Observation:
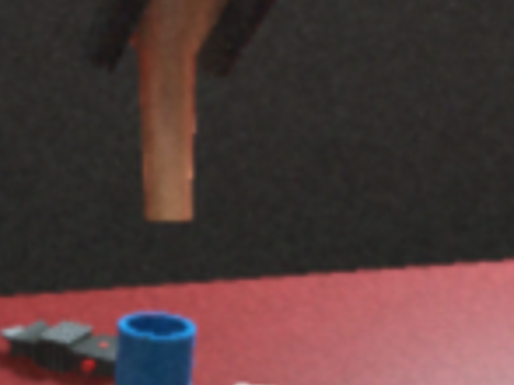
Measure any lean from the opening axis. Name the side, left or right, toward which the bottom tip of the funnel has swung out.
right
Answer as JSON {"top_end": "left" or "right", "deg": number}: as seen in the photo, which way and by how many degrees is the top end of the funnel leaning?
{"top_end": "left", "deg": 4}
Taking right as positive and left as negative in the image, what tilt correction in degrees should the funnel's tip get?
-4°
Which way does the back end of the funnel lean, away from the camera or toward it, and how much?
Away from the camera, 5 degrees.
